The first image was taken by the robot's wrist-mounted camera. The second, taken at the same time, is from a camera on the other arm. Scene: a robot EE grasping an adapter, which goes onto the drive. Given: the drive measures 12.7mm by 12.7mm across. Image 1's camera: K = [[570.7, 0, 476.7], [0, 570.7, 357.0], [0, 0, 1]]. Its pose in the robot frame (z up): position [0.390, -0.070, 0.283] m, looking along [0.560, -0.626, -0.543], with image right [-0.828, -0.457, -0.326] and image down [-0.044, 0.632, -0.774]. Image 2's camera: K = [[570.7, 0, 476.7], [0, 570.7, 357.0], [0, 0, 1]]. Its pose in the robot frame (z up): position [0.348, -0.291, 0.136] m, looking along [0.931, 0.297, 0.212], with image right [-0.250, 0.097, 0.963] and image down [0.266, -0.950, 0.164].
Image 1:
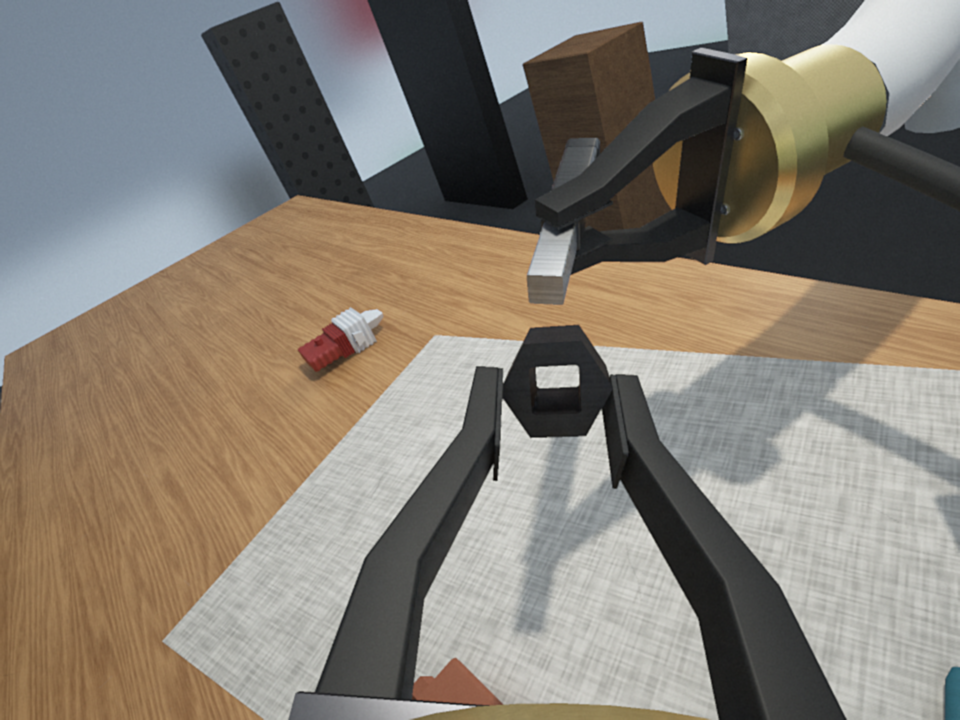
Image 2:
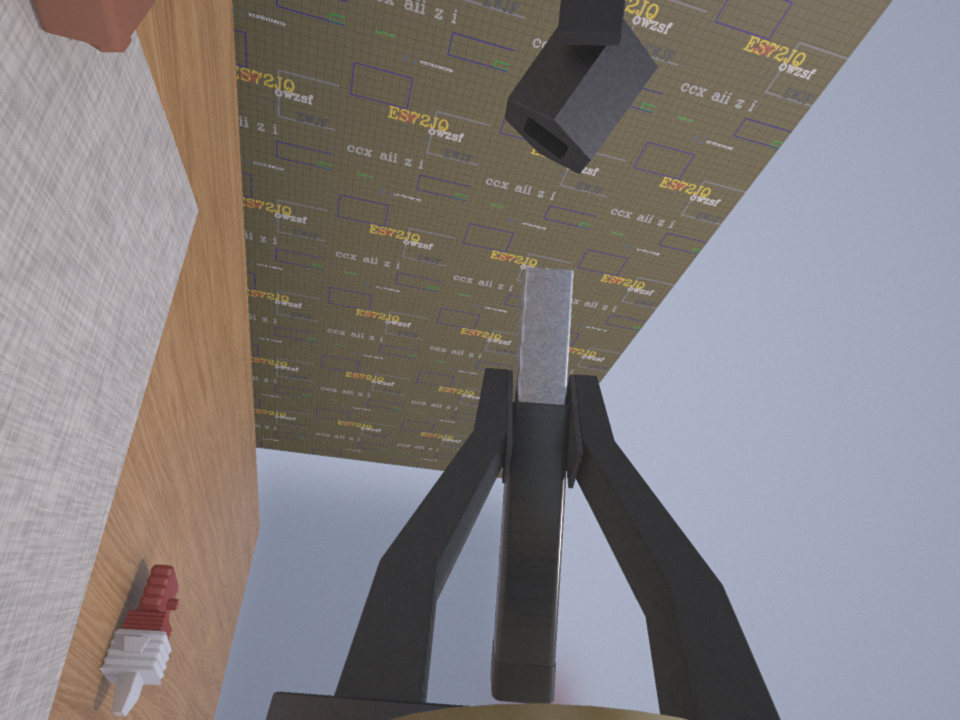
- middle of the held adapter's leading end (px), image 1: x=556, y=366
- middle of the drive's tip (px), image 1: x=545, y=290
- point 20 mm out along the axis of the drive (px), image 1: x=534, y=326
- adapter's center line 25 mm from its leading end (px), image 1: x=555, y=387
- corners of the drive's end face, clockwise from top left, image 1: x=526, y=274, x=562, y=276, x=563, y=305, x=528, y=303
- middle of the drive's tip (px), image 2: x=547, y=274
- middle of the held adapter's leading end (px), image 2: x=545, y=138
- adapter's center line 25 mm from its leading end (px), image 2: x=602, y=58
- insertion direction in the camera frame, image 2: [-0.07, 0.99, -0.08]
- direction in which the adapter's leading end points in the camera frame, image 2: [-0.58, 0.81, 0.07]
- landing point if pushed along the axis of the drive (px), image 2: x=537, y=264
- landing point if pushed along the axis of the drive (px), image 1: x=571, y=299
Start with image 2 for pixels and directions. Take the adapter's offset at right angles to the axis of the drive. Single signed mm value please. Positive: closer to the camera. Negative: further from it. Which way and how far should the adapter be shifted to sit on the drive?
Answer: -9.6
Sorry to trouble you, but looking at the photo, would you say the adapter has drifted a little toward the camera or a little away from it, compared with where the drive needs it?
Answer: toward
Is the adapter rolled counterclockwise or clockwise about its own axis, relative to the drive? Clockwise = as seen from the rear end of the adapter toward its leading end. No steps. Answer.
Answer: counterclockwise
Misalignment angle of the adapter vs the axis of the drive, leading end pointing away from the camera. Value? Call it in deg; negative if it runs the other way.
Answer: 6
